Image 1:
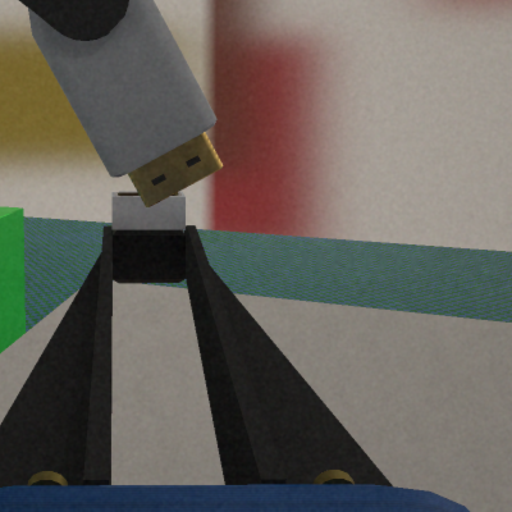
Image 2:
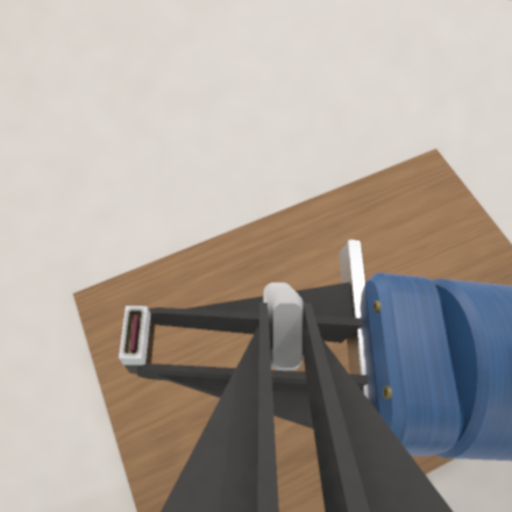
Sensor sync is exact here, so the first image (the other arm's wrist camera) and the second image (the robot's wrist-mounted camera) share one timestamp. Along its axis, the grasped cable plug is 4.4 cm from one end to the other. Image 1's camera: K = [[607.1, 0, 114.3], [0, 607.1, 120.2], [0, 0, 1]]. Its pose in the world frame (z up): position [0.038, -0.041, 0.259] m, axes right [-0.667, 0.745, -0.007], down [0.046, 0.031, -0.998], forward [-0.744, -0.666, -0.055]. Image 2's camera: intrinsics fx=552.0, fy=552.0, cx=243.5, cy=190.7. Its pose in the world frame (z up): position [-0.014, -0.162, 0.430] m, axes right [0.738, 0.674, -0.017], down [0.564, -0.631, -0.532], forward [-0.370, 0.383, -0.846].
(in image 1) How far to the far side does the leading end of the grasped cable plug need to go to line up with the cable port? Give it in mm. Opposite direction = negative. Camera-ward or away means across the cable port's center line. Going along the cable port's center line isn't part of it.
+52.1
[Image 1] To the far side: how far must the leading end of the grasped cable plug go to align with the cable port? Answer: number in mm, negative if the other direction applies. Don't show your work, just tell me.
+52.1
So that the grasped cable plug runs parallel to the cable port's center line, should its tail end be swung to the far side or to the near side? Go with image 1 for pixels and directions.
Far side
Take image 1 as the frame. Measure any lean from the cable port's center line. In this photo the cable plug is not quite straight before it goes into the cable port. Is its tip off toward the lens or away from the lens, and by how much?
Away from the lens, 4°
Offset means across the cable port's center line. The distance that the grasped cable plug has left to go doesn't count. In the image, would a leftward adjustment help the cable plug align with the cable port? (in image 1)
Yes
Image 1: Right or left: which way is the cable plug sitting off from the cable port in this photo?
right
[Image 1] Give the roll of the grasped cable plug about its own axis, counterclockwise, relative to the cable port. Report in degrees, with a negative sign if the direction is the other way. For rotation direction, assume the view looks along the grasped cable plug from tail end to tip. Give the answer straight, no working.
0
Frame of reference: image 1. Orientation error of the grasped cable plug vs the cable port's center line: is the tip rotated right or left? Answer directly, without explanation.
Right
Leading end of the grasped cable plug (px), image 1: (184, 185)
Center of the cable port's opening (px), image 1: (147, 194)
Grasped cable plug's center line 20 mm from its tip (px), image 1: (132, 91)
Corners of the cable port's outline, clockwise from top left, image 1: (117, 192), (177, 192), (179, 195), (117, 196)
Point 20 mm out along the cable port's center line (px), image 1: (147, 121)
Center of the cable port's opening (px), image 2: (133, 331)
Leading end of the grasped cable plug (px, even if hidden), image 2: (276, 311)
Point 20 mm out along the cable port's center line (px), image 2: (123, 312)
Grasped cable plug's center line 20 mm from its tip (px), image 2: (280, 321)
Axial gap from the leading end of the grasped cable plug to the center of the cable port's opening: 11.6 mm
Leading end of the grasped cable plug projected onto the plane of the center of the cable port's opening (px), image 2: (274, 322)
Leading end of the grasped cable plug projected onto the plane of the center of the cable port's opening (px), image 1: (184, 247)
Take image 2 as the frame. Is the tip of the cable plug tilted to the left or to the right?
The tip is tilted to the right.
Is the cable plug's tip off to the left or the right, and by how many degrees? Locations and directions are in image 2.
The right, 5°
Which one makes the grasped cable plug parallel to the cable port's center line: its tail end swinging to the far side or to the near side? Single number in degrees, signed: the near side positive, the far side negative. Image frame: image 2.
-28
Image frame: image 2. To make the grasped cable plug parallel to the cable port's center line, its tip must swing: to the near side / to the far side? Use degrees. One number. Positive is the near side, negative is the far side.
+28
